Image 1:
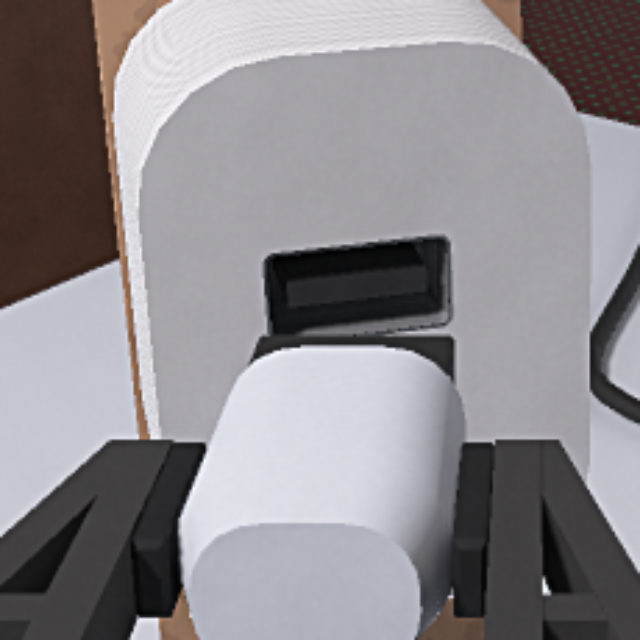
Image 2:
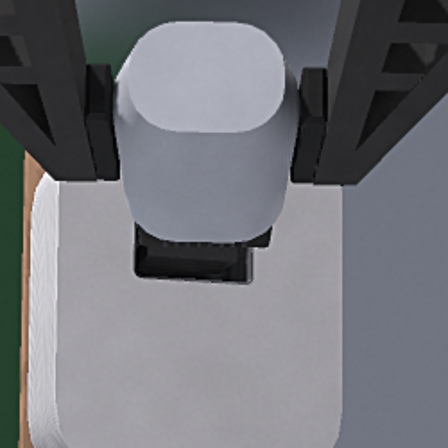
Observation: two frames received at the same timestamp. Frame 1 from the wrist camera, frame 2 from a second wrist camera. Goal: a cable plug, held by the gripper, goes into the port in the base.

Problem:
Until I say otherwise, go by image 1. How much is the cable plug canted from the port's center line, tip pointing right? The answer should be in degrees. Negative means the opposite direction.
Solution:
13
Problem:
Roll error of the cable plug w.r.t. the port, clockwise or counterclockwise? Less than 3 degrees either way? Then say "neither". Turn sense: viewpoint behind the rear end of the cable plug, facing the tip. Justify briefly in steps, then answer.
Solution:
Across its tip, its midline runs from (260, 380) to (455, 380)
Matched to the port, that would run from (260, 382) to (455, 378)
So it's rolled about 1° clockwise
So: neither
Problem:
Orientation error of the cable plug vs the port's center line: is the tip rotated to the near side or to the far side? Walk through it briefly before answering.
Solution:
Tip at (358, 380)
30 mm back along its center line: (316, 554)
If it were straight, that would be at (446, 582)
The difference has a component of 70.0 px to the near side
At about 12.99 px/mm, that's 70.0 / 12.99 = 5.4 mm
Its rear end leans asin(5.4 / 30) = 10° that way, so its tip points to the far side
So: Far side
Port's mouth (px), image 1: (359, 290)
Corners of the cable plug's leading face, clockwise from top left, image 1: (258, 333), (454, 333), (456, 426), (262, 426)
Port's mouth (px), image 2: (194, 248)
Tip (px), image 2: (204, 215)
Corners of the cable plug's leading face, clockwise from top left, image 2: (140, 183), (269, 185), (269, 248), (139, 246)
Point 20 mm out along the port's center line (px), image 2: (240, 211)
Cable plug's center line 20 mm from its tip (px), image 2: (205, 148)
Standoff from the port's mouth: 16.8 mm
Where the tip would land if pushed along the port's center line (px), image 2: (169, 246)
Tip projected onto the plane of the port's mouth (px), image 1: (320, 295)
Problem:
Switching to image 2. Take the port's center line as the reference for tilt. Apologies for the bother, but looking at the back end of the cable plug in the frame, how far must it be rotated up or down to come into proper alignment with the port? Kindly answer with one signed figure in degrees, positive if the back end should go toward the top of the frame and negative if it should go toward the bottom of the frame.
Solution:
-5°
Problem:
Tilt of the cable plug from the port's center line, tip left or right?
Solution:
Right
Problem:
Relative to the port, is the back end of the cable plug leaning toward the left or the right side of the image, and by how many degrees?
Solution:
Toward the left side, 16 degrees
